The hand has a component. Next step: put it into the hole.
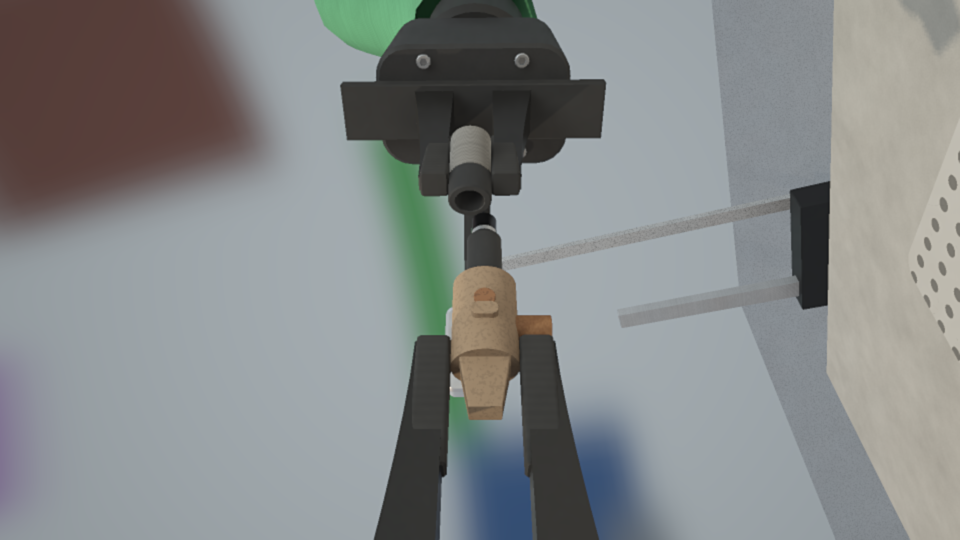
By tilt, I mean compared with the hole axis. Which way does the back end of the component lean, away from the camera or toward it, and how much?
Toward the camera, 3 degrees.

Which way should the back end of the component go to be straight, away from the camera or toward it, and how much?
Away from the camera, 3 degrees.

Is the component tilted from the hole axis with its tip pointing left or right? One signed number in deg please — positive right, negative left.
0

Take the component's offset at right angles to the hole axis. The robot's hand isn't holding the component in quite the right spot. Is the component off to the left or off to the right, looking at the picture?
It's off to the right.

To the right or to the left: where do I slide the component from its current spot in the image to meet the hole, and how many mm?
To the left, 3.8 mm

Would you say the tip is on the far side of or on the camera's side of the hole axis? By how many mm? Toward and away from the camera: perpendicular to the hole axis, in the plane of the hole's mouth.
7.1 mm to the far side

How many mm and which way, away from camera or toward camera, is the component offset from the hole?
7.1 mm away from the camera.

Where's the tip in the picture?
(484, 221)

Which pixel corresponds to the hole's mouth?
(469, 201)

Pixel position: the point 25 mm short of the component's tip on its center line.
(484, 294)

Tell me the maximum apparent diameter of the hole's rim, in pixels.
29

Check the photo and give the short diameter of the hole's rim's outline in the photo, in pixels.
20

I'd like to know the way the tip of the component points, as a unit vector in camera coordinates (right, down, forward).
[0.00, -0.75, 0.67]

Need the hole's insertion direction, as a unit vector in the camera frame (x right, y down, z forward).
[0.00, -0.78, 0.63]

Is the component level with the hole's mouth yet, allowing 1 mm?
Yes

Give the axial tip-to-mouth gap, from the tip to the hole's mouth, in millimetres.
0.3

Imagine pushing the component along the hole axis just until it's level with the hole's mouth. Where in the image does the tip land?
(484, 220)

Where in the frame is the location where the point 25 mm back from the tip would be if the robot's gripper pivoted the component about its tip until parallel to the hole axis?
(484, 297)

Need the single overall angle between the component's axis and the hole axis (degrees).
3
